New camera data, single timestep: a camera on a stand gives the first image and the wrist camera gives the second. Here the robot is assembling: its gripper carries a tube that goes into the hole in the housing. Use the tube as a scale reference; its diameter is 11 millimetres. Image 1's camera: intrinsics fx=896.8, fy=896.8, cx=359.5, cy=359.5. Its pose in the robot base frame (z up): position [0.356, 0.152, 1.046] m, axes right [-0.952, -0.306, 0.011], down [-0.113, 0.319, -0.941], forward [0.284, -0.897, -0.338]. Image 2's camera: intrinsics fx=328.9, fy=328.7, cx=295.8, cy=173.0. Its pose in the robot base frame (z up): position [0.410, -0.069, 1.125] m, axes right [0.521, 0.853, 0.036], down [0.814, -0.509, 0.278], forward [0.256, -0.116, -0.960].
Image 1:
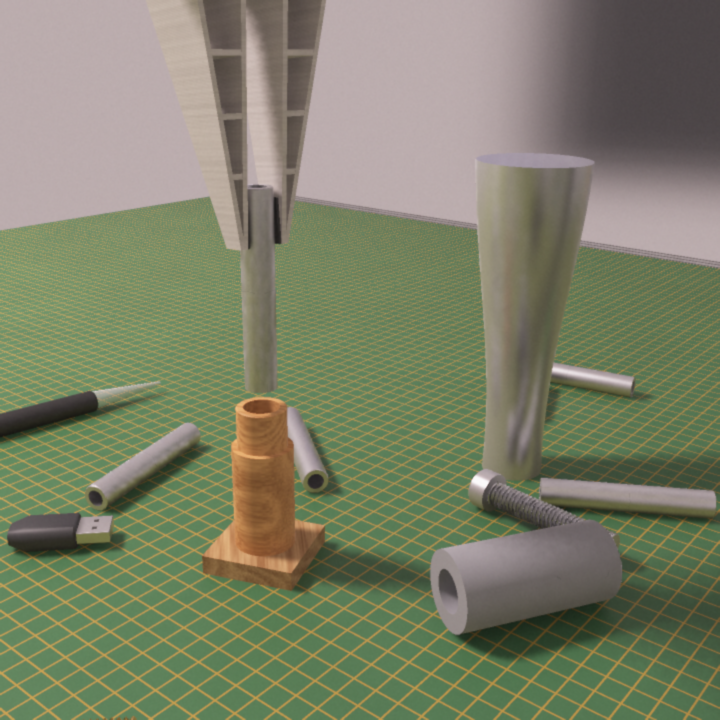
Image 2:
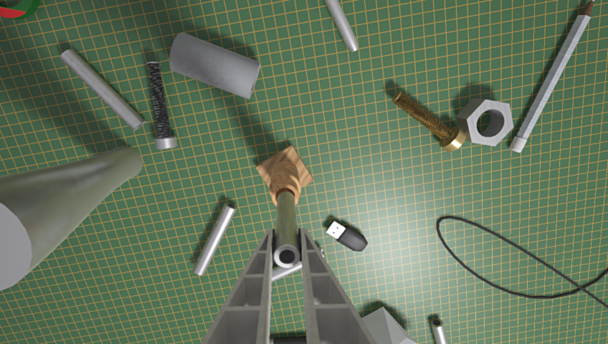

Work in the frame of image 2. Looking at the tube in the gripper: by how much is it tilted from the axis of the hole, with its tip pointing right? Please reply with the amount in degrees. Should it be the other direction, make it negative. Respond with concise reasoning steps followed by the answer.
Tip at [286, 199]
50 mm back along its center line: [286, 237]
If it were straight, that would be at [286, 237]
The difference has a component of 0.0 px left
At about 2.14 px/mm, that's 0.0 / 2.14 = 0.0 mm
Its tail end leans asin(0.0 / 50) = 0° that way
Final answer: 0
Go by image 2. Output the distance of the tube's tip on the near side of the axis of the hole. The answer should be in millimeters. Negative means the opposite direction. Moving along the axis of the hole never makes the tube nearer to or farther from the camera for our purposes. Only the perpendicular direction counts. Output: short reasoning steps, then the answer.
Image 2: tip at [286, 199], hole at [285, 197]
Image 1: tip at [261, 387], hole at [261, 406]
Let g be the gap along the axis, d the offset away from image 2's camera, and s the offset to the right in image 2
s ≈ 0.5 mm
In image 2 it looks 1.7 mm out along the axis: 0.35 g + 0.94 d = 1.7
In image 1 it looks 6.5 mm out along the axis: 0.92 g + 0.32 d - 0.22 s = 6.5
Solving: g = 7.5 mm, d = -1.0 mm
Final answer: 1.0
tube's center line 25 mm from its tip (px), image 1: [259, 315]
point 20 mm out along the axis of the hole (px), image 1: [260, 350]
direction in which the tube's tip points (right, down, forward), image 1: [-0.01, 0.94, 0.34]
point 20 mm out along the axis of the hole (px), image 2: [285, 209]
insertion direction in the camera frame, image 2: [-0.04, -0.28, 0.96]
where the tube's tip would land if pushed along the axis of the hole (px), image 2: [285, 195]
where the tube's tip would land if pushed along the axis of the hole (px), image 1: [261, 407]
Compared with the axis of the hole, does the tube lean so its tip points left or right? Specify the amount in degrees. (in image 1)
0 deg
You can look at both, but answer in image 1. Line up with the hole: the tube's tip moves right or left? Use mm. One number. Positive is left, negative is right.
0.1
